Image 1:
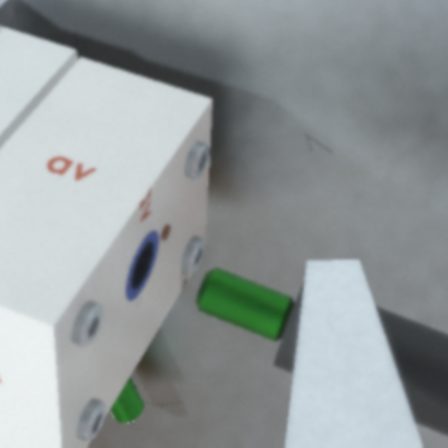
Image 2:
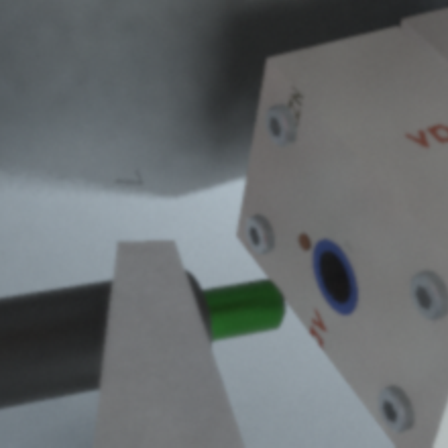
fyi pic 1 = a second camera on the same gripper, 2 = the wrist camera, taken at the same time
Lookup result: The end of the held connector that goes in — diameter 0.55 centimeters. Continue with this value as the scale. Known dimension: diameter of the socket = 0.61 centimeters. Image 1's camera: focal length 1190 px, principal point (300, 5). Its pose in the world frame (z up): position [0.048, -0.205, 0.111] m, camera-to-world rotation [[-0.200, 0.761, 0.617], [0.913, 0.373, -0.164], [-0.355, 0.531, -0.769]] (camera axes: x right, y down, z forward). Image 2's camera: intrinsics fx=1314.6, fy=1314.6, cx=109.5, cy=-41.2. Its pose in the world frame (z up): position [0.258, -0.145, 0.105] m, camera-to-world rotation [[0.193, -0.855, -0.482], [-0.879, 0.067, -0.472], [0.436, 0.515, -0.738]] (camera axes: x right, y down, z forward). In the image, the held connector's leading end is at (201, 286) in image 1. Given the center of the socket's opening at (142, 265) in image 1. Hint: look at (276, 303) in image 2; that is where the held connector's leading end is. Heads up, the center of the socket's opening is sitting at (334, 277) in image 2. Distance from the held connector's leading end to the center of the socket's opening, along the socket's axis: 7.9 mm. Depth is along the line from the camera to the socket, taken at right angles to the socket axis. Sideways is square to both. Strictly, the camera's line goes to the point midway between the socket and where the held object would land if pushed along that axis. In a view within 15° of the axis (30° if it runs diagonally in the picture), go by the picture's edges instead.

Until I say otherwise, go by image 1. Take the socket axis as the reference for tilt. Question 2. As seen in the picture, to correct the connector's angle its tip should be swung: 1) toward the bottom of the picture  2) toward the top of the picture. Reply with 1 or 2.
1
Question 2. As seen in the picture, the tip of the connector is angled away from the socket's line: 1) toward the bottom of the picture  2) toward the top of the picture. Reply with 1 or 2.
2
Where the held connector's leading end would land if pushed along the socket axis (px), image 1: (140, 264)
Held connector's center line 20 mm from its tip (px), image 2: (110, 332)
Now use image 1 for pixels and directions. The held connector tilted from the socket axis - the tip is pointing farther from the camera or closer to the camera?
Closer
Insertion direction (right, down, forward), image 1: [-0.93, -0.27, 0.24]
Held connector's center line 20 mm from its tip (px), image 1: (363, 351)
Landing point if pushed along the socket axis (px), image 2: (336, 283)
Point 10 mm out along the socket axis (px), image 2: (258, 302)
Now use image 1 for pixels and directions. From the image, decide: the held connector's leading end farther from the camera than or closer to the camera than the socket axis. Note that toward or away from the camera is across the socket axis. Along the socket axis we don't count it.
Closer
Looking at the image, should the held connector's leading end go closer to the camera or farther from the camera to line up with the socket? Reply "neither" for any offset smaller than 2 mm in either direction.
neither
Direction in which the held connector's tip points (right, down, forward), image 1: [-0.93, -0.34, 0.12]
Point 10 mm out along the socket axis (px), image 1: (219, 293)
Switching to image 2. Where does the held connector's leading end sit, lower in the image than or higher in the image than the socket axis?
Lower
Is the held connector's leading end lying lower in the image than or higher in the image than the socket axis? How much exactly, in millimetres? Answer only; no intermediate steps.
0.7 mm lower
